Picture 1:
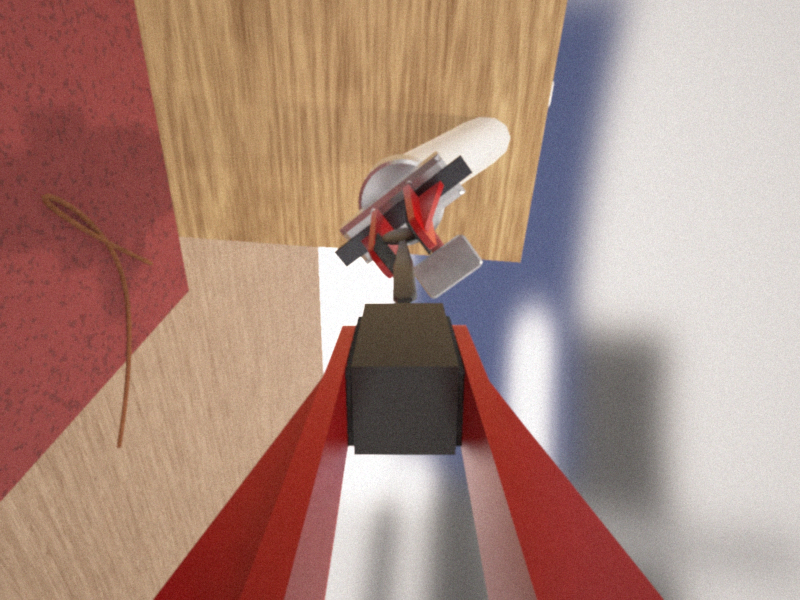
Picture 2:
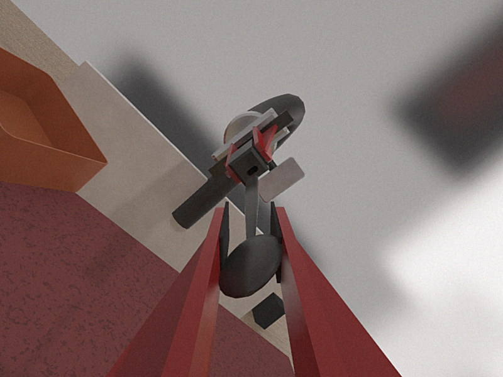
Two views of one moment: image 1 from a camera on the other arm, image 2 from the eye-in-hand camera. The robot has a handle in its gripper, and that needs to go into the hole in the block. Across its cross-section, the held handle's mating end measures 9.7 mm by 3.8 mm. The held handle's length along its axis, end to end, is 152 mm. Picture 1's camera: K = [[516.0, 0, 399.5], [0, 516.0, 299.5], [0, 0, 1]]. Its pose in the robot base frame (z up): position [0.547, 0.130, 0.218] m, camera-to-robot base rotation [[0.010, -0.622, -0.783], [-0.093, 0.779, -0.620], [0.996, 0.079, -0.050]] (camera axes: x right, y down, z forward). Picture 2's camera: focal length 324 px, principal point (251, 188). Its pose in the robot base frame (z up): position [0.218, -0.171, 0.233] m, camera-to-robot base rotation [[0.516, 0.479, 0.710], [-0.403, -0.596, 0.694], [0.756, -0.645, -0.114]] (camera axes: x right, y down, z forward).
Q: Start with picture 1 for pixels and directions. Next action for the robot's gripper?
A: Twist the handle 9 deg anticlockwise, as seen from its rear end. Then slide it straight in.
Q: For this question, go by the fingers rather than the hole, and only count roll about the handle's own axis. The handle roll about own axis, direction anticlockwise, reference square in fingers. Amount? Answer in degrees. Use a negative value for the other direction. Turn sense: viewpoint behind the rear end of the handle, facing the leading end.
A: 28
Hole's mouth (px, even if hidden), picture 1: (406, 323)
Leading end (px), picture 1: (404, 300)
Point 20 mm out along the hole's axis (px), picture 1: (405, 304)
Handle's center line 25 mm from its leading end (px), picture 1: (404, 282)
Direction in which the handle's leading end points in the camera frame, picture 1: [0.00, 0.31, -0.95]
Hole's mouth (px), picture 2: (252, 170)
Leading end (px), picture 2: (252, 178)
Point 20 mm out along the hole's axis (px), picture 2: (252, 176)
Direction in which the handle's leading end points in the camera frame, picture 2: [0.01, -0.28, 0.96]
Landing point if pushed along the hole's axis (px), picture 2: (252, 171)
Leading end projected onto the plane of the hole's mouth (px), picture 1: (405, 322)
